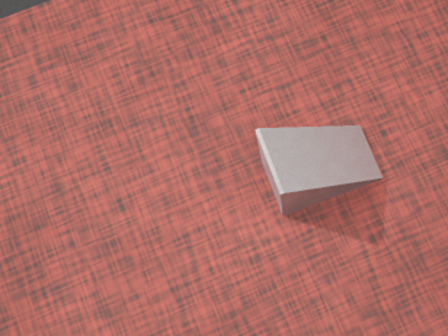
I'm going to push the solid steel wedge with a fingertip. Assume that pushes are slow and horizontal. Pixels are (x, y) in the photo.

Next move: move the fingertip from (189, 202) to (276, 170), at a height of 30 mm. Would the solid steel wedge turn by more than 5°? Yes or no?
No
